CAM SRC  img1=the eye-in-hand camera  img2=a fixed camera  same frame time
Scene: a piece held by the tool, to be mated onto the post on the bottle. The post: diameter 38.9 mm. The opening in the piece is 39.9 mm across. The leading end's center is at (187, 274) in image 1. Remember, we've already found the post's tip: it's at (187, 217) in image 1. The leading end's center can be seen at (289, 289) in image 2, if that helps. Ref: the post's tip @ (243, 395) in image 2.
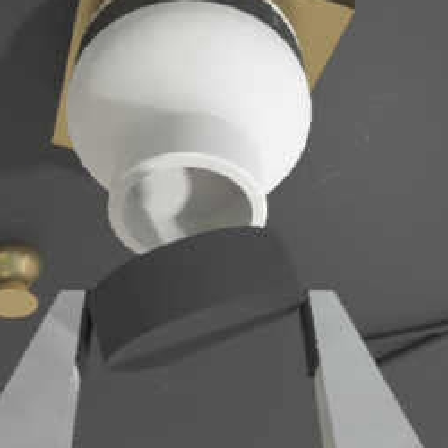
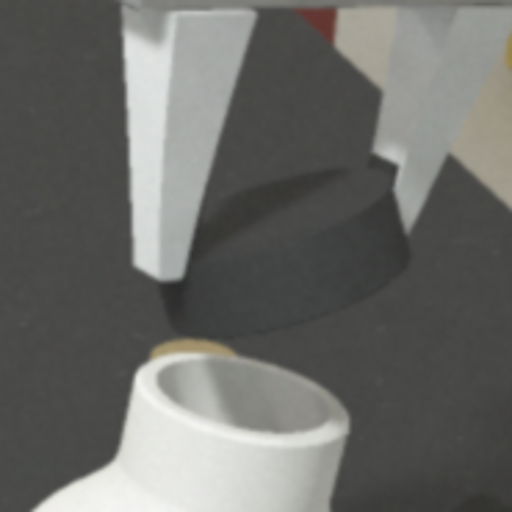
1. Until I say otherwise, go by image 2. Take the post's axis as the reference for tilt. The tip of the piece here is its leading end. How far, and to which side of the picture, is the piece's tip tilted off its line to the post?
28° to the right
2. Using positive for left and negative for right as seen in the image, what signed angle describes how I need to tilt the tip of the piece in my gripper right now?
28°
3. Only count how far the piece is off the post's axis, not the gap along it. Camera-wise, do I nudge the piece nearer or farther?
farther
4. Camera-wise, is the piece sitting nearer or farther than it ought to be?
nearer
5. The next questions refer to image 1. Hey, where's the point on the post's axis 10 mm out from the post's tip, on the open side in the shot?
(186, 247)
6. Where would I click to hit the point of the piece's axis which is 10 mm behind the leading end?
(202, 317)
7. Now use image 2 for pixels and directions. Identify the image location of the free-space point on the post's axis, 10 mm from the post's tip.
(255, 343)
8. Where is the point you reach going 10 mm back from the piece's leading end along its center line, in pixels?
(274, 234)
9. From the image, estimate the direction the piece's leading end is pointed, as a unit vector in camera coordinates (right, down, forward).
[0.30, 0.89, 0.35]
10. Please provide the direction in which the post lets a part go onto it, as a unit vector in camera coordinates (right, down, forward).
[-0.18, 0.88, 0.44]
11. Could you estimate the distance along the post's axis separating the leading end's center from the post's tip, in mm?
22.3 mm
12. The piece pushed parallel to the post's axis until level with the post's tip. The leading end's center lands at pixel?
(261, 407)
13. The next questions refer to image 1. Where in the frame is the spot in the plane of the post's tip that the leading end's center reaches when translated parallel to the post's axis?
(188, 202)
